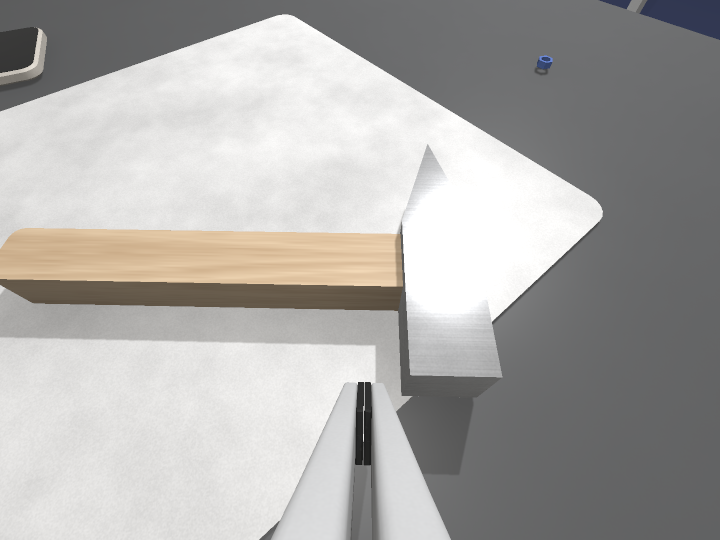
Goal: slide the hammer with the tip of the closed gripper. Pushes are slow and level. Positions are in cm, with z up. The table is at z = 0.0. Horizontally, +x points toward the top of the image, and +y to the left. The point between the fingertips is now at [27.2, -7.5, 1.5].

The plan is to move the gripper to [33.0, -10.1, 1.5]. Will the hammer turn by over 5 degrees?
No.
